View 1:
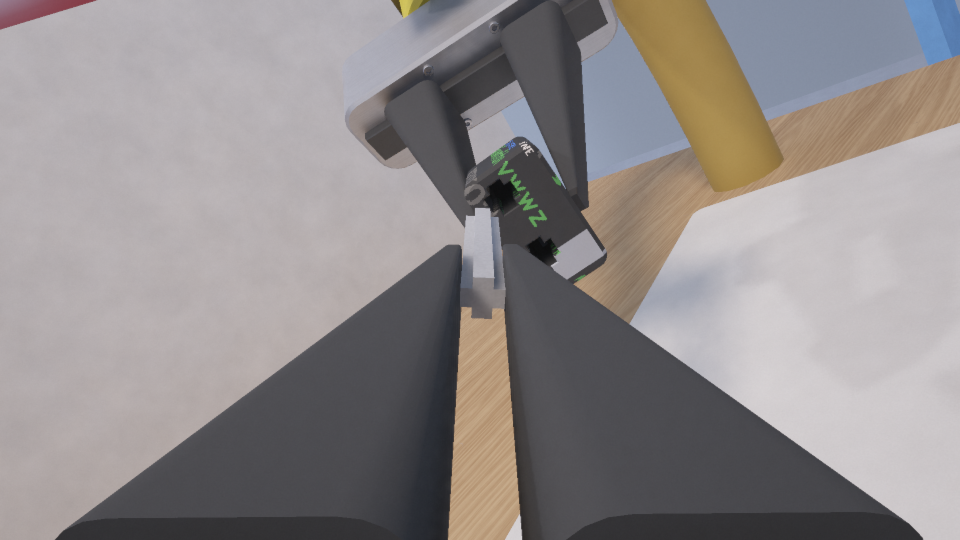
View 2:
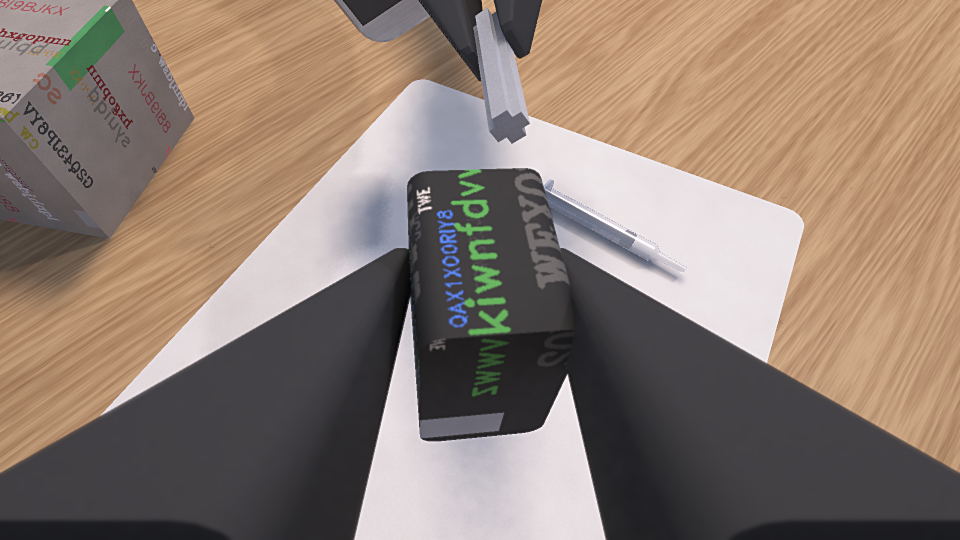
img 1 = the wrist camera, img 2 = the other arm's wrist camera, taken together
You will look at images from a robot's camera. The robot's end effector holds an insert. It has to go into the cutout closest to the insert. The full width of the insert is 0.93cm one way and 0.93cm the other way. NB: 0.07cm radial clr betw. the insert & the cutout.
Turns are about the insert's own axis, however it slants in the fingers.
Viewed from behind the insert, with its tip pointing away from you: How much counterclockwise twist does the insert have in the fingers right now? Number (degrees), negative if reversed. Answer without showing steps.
-3

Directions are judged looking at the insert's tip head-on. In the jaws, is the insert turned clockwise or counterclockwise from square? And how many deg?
counterclockwise, 3°

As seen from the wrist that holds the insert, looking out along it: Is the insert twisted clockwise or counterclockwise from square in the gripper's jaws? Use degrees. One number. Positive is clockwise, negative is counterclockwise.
+3
